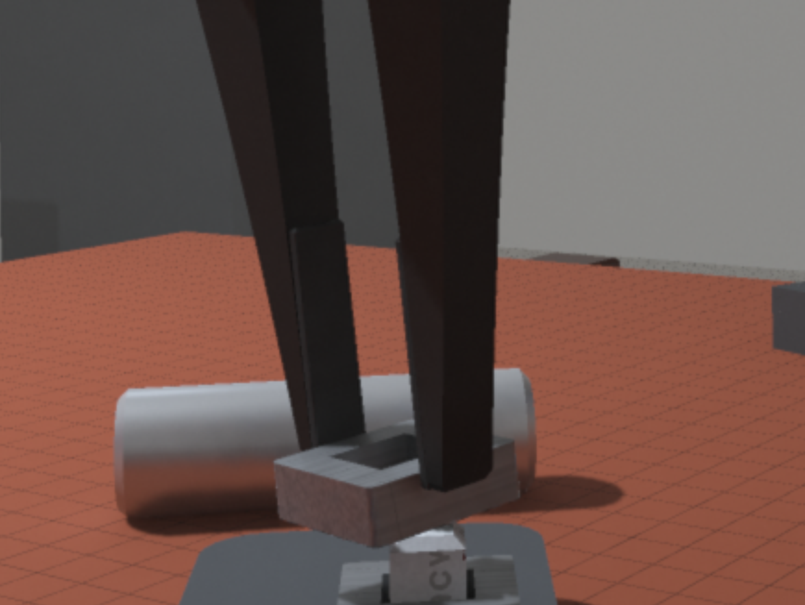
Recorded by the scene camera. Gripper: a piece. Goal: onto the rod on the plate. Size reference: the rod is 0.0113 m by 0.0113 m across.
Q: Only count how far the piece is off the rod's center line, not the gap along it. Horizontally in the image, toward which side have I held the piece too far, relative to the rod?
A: The left.

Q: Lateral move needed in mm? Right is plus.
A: 4.1 mm

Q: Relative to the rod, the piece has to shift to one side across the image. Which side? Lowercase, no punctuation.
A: right

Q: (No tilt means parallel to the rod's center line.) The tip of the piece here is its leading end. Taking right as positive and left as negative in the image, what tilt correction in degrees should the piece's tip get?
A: -5°

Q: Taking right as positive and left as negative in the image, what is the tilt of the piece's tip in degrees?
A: 5°

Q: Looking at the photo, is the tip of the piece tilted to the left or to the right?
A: To the right.
